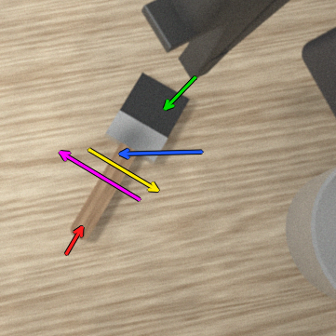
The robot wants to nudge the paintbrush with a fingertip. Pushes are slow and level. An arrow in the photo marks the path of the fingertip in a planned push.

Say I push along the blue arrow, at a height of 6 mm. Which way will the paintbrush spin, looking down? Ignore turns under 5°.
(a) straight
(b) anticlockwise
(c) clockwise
c
